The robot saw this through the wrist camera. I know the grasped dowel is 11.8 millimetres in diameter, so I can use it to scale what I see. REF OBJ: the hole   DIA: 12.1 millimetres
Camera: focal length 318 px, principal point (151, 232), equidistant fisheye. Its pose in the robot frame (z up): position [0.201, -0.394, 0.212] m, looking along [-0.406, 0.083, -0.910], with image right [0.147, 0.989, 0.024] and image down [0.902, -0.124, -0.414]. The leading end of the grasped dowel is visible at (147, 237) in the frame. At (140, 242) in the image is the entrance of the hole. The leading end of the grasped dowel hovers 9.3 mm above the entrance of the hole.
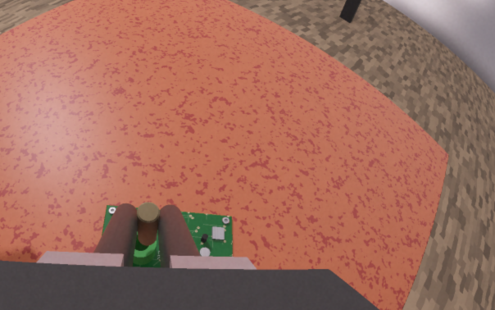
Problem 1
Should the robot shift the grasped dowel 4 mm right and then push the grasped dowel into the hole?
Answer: Not yet. That move goes the wrong way. Swing the grasped dowel's top 5° away from the camera, pivoting on its tip. Shift the grasped dowel 4 mm left. Then push it straight in.
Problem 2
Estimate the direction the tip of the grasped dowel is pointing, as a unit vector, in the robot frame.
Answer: [-0.09, 0.01, -1.00]
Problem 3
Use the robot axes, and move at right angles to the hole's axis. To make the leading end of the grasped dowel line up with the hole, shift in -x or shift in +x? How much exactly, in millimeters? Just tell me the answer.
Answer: -x, 1 mm
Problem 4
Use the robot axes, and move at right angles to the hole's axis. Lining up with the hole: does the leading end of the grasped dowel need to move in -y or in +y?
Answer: -y
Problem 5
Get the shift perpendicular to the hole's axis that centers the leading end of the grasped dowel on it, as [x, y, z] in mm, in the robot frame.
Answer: [-0.8, -4.2, 0.0]
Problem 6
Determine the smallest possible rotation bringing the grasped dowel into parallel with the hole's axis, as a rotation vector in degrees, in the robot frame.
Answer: [-1, -5, 0]
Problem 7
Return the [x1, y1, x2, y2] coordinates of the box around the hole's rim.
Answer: [131, 234, 149, 250]
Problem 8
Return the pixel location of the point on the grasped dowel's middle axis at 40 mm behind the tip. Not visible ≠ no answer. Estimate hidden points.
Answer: (148, 212)
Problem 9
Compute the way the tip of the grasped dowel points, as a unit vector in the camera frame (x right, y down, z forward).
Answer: [-0.03, 0.33, 0.94]
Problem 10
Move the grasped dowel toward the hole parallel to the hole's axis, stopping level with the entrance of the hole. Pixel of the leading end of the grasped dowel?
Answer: (147, 242)
